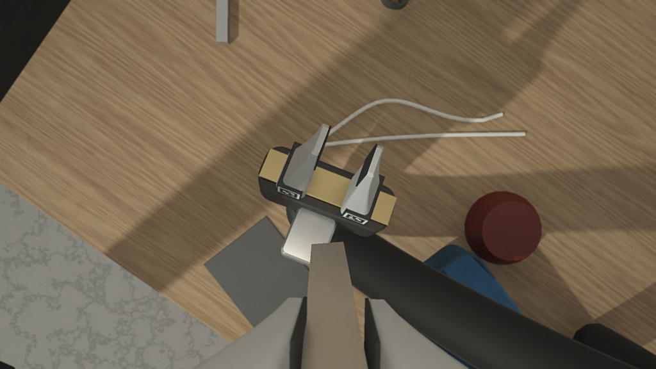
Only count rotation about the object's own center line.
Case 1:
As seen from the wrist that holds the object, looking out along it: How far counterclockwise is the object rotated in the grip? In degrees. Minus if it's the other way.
5
